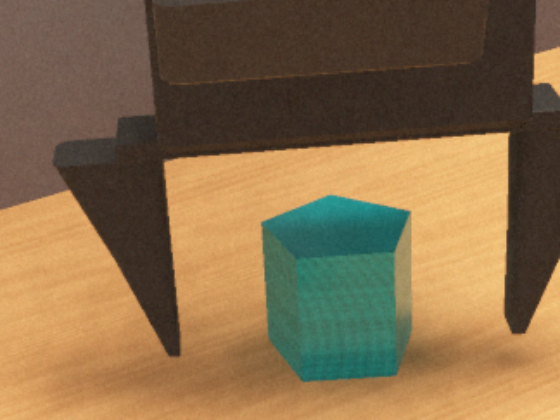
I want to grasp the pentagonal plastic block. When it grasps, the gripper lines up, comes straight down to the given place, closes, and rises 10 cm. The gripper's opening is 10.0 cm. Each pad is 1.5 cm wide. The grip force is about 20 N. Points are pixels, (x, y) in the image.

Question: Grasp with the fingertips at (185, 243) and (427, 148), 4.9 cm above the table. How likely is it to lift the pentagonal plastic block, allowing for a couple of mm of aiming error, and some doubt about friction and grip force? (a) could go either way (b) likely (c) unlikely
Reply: c
